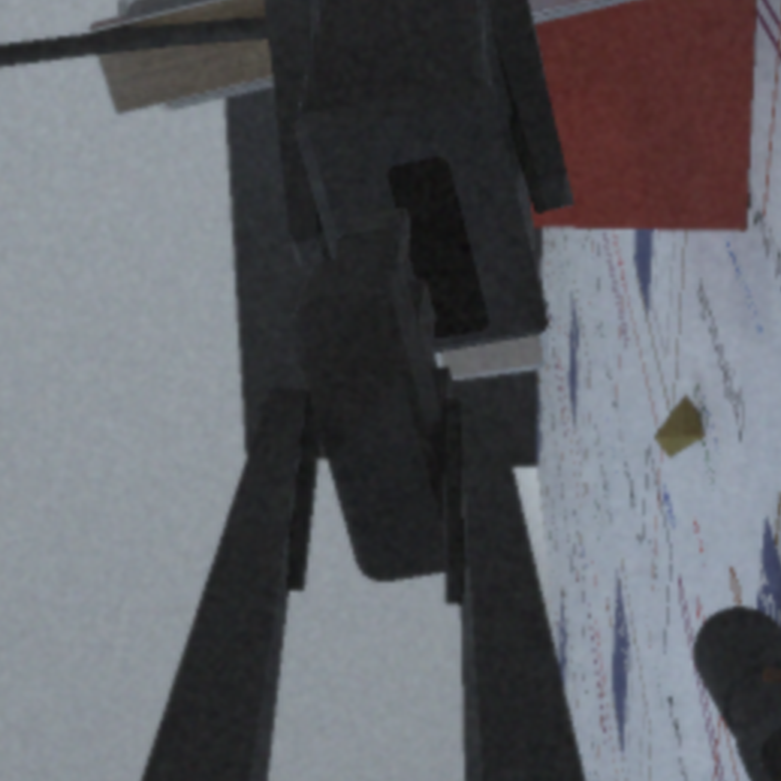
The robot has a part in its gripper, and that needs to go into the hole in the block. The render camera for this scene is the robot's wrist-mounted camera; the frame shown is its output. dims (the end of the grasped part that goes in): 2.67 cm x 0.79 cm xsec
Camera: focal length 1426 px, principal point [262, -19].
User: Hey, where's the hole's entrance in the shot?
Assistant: [439, 249]
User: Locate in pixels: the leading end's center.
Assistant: [400, 302]
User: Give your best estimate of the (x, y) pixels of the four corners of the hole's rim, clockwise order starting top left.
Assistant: [384, 167], [446, 154], [491, 329], [431, 340]
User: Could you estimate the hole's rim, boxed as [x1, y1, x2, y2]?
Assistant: [384, 154, 491, 340]
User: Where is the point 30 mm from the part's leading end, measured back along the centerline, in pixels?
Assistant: [381, 403]
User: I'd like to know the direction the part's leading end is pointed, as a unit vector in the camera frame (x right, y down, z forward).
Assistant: [0.16, -0.14, 0.98]
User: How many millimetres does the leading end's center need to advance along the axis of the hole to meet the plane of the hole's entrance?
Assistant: 16 mm
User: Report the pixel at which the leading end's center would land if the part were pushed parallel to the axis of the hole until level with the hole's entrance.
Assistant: [402, 242]
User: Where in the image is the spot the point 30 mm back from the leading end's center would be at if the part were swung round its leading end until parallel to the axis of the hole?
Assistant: [395, 448]
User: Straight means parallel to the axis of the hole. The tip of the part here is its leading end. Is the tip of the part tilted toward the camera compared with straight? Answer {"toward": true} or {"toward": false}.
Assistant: {"toward": false}
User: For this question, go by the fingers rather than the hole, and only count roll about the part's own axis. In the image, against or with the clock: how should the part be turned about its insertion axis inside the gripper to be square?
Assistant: with the clock
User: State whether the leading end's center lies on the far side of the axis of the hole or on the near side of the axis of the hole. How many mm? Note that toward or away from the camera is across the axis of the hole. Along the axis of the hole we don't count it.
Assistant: near side, 1 mm
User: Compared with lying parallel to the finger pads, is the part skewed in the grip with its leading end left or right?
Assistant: right
